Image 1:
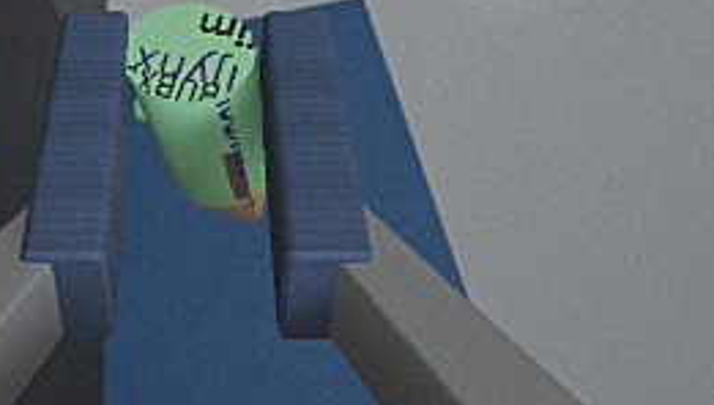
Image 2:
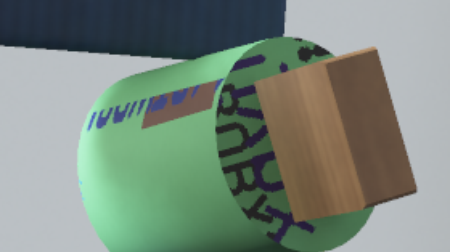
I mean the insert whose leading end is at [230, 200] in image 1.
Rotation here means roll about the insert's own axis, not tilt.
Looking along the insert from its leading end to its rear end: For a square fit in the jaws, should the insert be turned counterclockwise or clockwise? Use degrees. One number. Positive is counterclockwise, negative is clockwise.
-18
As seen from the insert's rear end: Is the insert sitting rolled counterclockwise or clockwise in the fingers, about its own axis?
clockwise
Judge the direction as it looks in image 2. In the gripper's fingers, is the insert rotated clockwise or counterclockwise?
counterclockwise
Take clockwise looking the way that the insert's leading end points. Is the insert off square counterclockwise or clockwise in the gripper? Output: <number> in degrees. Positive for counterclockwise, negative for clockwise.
-18
